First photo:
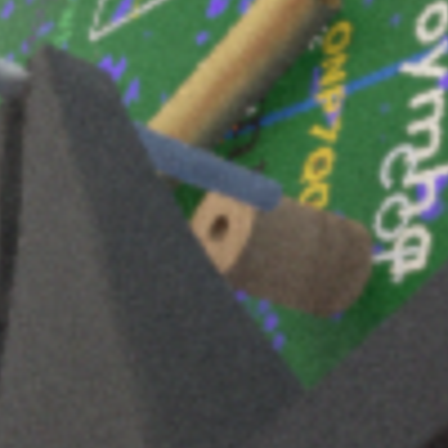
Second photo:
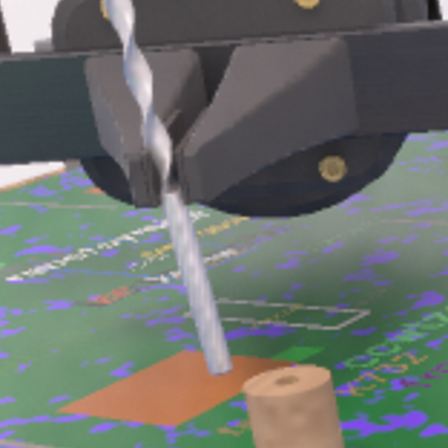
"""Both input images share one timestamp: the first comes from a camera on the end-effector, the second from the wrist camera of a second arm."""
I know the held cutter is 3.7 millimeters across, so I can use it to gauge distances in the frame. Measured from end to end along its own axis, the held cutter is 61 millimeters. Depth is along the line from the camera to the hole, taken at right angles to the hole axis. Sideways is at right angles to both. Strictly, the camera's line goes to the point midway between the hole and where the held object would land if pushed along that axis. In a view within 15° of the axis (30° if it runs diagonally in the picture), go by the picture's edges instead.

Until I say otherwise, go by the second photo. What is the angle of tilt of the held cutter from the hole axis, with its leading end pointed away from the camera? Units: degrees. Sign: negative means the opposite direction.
-5

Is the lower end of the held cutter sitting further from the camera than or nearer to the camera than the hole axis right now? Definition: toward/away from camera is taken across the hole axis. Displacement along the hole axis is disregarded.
further
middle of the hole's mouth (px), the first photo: (218, 229)
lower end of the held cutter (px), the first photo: (272, 197)
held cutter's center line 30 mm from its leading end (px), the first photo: (50, 101)
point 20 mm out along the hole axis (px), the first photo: (74, 174)
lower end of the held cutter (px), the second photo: (221, 372)
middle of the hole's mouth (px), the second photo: (286, 380)
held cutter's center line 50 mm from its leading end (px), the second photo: (125, 28)
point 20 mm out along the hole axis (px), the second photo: (260, 249)
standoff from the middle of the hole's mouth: 1.0 mm
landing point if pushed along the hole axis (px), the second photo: (223, 378)
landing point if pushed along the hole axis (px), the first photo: (279, 200)
